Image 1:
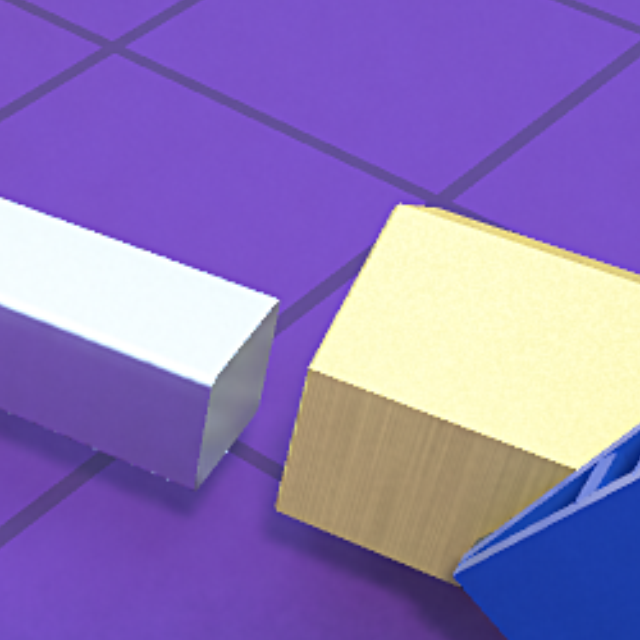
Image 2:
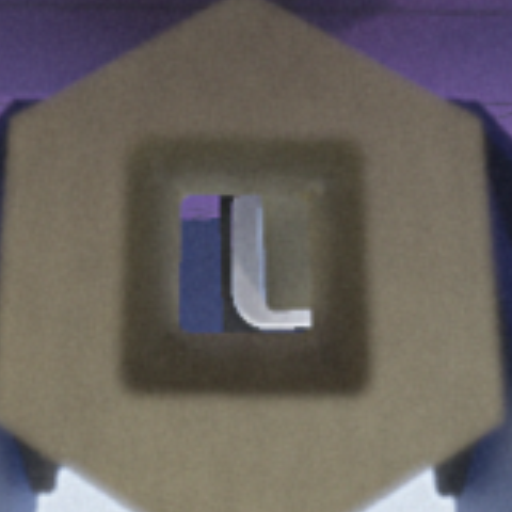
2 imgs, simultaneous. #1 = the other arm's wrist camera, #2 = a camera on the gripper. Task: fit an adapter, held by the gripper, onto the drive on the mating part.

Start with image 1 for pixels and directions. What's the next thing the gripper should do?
Move the adapter 6.5 mm toward the bottom of the picture and 5.5 mm to the near side. Then slide it straight on.
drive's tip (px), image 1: (236, 396)
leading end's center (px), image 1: (354, 356)
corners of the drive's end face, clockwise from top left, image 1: (281, 295), (258, 410), (192, 495), (212, 380)
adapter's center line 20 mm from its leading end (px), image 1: (587, 443)
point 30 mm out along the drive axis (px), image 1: (587, 534)
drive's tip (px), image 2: (322, 247)
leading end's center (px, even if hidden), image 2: (244, 262)
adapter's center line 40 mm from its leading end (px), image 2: (244, 262)
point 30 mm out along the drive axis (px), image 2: (350, 241)
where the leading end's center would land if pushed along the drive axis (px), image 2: (244, 262)
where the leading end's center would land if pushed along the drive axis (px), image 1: (282, 329)

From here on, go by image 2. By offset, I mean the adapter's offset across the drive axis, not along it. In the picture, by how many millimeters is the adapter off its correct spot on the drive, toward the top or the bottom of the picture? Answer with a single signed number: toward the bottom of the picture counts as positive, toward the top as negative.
+1.6 mm

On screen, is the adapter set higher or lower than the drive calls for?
lower
